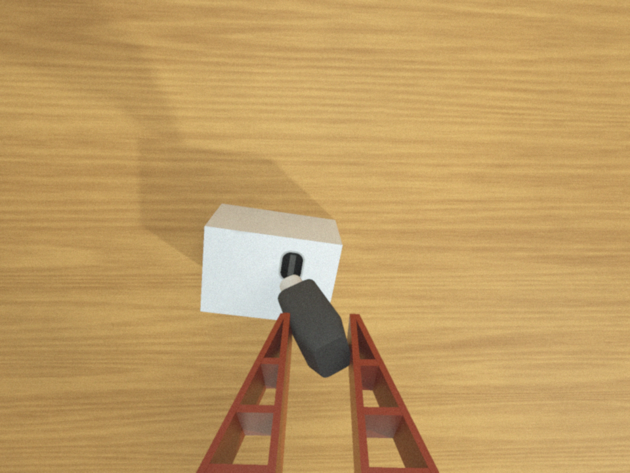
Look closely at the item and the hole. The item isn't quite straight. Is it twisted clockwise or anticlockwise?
anticlockwise
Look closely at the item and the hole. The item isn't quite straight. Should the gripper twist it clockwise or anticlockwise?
clockwise
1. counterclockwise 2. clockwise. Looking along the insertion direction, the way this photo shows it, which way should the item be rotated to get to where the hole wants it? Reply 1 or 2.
2
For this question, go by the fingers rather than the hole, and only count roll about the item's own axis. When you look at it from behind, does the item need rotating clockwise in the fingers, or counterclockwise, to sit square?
clockwise
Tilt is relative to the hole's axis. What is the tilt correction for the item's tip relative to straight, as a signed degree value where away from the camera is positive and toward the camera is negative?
+4°
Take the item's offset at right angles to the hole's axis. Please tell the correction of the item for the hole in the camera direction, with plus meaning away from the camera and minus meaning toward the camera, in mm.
+1.5 mm
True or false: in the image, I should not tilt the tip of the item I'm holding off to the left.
True
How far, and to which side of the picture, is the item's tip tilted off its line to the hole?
21° to the left
